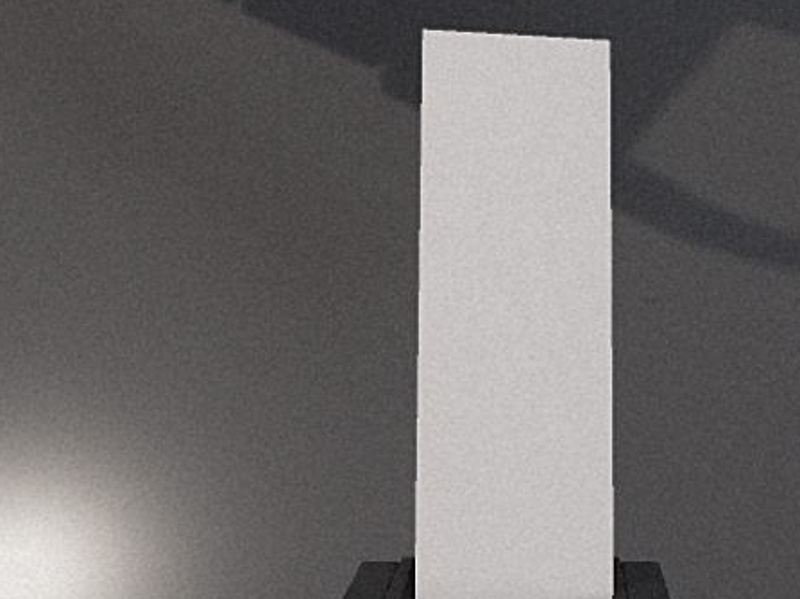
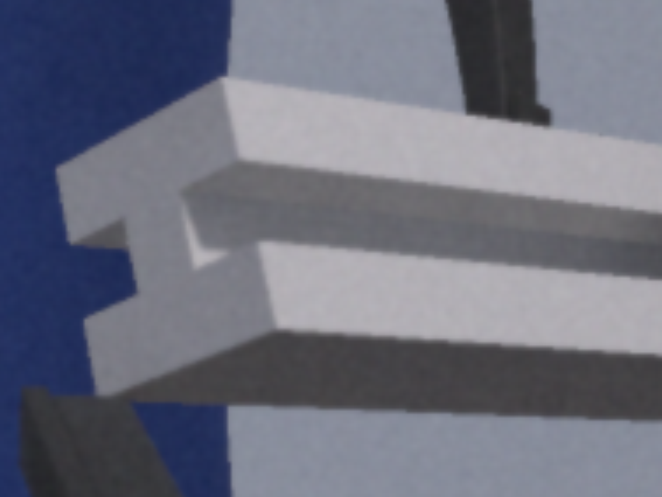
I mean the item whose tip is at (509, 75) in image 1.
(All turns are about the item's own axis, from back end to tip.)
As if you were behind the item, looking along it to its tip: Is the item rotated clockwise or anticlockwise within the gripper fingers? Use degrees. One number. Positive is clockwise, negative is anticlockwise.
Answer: 7.1
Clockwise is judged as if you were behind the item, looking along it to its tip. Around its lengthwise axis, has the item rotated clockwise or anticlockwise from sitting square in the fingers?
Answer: clockwise
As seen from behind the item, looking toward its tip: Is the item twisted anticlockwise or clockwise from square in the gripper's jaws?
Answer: clockwise
